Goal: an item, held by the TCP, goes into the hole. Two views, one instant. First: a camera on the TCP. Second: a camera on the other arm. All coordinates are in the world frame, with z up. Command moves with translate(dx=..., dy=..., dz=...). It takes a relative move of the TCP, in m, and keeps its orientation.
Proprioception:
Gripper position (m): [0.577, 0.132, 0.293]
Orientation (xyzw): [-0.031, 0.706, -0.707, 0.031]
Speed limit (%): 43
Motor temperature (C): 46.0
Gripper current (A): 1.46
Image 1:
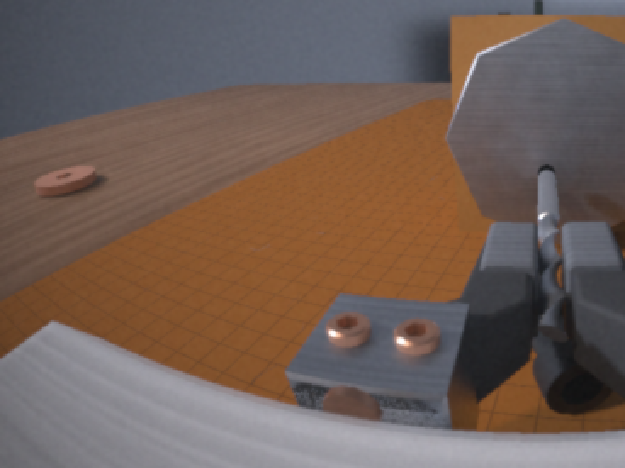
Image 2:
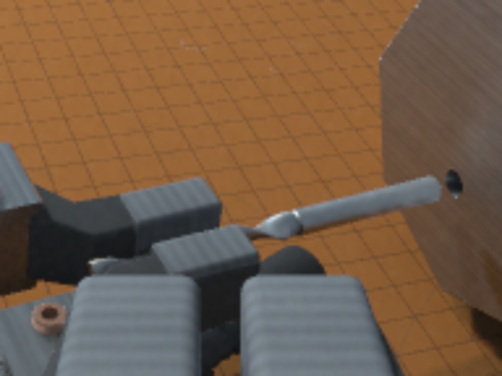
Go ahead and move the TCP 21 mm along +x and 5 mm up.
translate(dx=0.021, dy=0.000, dz=0.005)
